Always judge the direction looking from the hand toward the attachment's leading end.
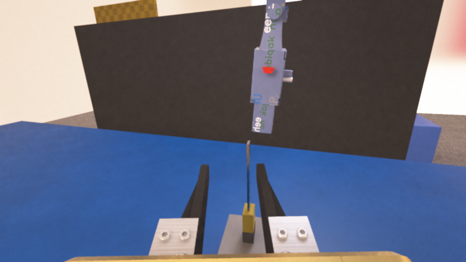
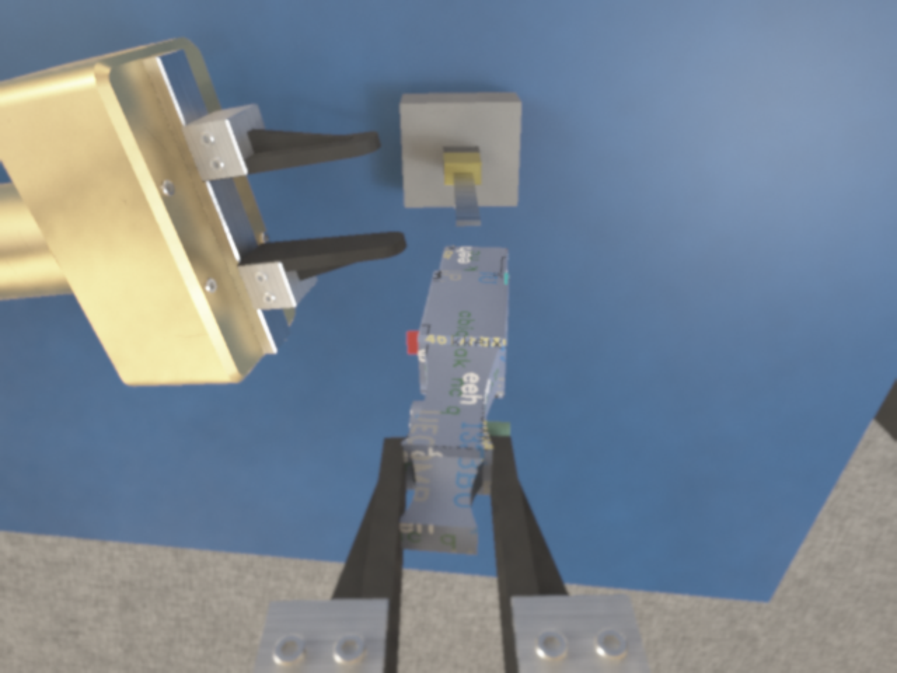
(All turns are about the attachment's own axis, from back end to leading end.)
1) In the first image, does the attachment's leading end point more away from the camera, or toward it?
away
